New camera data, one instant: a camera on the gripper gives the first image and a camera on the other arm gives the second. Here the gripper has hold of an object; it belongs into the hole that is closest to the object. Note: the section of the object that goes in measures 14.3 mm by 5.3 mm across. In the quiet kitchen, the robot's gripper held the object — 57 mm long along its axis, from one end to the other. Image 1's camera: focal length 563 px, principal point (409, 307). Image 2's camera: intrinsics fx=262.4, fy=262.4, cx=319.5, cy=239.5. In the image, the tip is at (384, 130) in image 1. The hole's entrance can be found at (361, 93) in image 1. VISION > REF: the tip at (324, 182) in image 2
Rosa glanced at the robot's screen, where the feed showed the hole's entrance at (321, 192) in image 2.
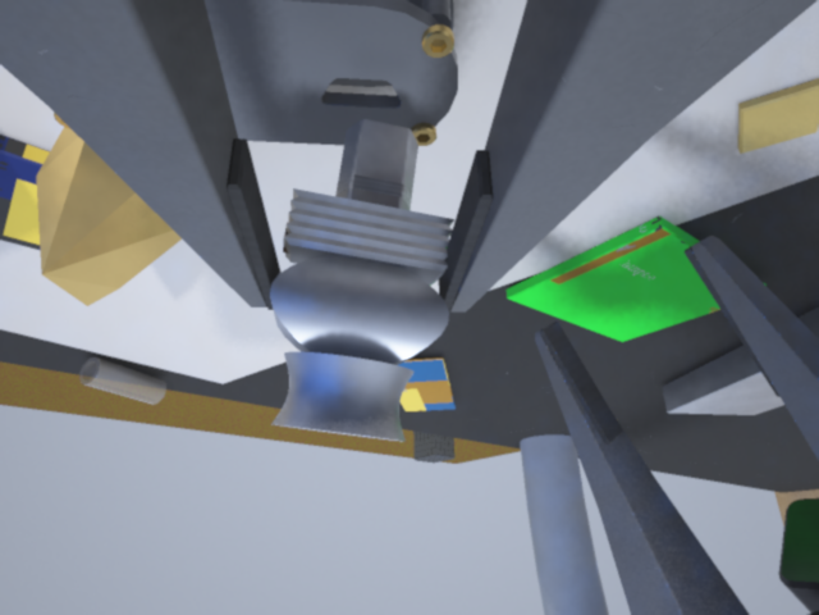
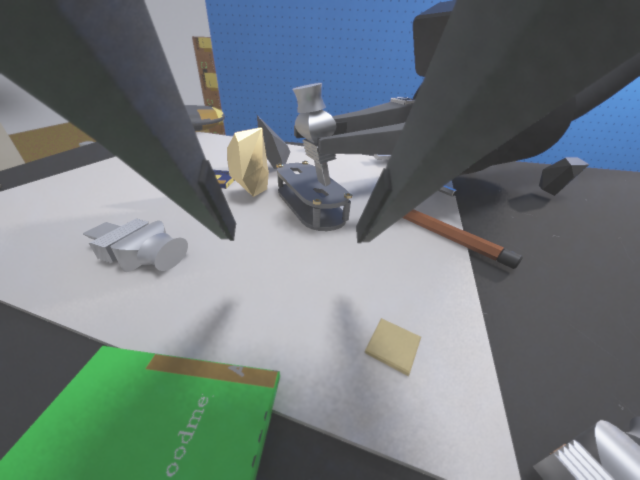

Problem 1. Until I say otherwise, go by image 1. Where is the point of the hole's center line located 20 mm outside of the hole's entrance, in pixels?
(359, 175)
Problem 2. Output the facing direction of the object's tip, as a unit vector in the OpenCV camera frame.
[0.12, -0.96, 0.24]
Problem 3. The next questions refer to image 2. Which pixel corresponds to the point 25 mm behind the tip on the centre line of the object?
(317, 144)
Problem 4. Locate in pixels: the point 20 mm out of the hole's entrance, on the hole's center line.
(322, 164)
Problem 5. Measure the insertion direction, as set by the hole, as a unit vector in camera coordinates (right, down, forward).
[-0.04, 0.82, 0.57]
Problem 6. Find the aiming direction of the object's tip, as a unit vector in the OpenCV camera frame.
[0.18, 0.82, 0.54]
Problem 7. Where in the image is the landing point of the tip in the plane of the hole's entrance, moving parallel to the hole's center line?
(324, 194)
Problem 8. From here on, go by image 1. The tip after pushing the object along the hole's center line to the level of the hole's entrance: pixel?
(384, 95)
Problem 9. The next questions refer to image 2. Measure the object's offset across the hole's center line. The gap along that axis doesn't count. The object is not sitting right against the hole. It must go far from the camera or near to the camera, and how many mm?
Far from the camera, by 4.1 mm.
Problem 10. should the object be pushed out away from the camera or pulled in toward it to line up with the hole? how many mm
pushed out away from the camera, 4.1 mm
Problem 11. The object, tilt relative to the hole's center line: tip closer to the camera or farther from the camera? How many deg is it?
1° closer
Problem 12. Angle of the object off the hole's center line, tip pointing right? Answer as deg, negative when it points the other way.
13
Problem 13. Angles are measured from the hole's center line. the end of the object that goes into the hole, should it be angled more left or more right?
left
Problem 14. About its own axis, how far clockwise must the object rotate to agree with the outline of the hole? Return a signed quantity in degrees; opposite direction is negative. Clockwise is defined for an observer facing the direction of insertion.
-6
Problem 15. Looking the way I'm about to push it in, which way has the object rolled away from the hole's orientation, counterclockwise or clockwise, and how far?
Clockwise, 6°.
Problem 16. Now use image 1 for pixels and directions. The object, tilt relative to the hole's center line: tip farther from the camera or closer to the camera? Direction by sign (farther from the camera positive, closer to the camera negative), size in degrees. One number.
-11
